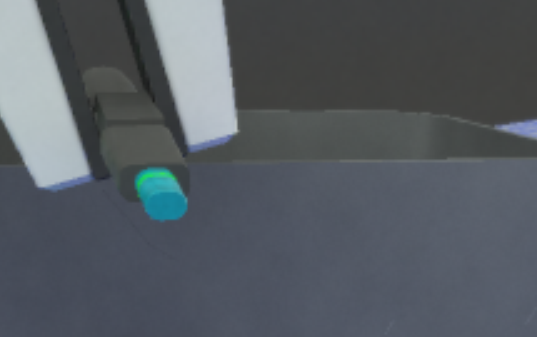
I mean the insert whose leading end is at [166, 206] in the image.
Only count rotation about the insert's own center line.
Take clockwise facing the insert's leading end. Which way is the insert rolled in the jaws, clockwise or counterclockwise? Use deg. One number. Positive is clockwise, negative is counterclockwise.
14
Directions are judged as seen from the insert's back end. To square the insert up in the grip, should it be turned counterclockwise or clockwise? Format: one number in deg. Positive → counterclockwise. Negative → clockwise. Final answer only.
-14
